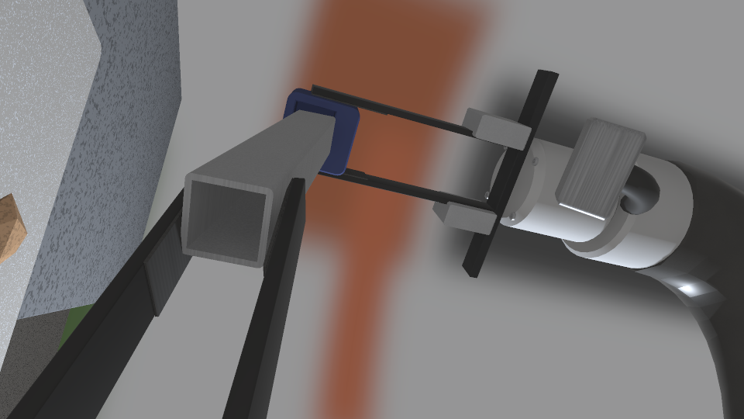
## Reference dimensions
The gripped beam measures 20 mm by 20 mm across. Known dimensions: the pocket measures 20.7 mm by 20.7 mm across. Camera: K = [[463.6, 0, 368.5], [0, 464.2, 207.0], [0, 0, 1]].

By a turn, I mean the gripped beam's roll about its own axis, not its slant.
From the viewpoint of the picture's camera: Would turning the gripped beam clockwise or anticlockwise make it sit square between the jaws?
anticlockwise

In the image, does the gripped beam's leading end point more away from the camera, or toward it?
away

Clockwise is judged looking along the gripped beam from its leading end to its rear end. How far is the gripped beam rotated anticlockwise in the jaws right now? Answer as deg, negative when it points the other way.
9
